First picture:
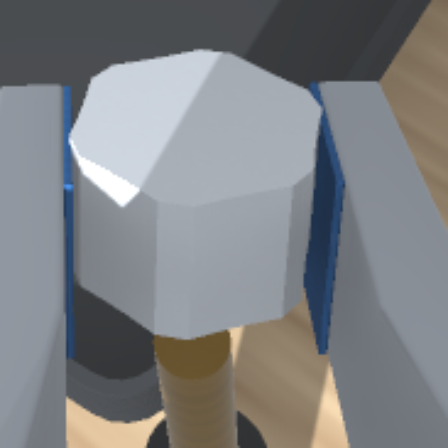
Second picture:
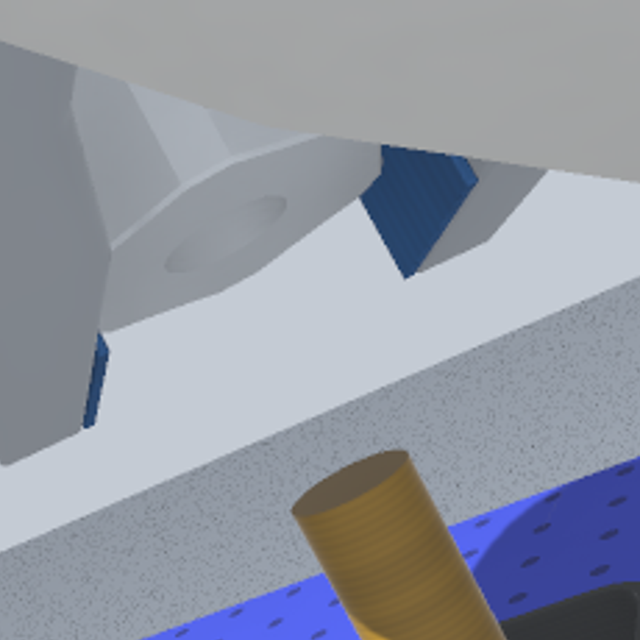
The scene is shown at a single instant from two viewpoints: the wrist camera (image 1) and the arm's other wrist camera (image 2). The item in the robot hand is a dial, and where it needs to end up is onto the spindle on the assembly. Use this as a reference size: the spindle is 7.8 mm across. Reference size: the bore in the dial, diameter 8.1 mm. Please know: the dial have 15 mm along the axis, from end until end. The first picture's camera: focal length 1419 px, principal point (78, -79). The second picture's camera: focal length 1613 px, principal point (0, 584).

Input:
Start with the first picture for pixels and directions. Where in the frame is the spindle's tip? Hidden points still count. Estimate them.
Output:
(192, 341)

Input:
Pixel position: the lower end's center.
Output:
(191, 252)

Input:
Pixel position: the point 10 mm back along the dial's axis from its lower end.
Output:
(195, 165)

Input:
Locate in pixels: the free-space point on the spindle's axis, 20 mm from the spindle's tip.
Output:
(181, 247)

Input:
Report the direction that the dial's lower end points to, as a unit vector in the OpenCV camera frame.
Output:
[0.01, 0.88, 0.48]

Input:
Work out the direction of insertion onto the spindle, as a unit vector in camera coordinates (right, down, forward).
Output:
[0.11, 0.65, 0.76]

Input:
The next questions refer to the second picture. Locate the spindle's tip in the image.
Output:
(349, 482)

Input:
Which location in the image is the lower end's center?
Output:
(225, 235)

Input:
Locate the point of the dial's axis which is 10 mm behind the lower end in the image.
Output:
(150, 94)

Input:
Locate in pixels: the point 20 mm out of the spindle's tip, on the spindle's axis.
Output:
(191, 190)

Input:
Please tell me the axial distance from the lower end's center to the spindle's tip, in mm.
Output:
16.6 mm

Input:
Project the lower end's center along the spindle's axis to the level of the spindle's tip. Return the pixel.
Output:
(353, 473)

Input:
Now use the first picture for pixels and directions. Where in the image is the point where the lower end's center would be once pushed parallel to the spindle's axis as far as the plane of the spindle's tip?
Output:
(199, 329)

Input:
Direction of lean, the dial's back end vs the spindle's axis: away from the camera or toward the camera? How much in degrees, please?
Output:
Away, 21°

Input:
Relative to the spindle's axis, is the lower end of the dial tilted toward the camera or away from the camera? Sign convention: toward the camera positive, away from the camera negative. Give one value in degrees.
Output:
+21

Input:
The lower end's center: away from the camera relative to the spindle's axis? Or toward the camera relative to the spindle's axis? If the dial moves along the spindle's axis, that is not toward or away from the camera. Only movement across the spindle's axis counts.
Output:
Away

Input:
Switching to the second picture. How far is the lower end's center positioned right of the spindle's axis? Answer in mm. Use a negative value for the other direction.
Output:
+0.5
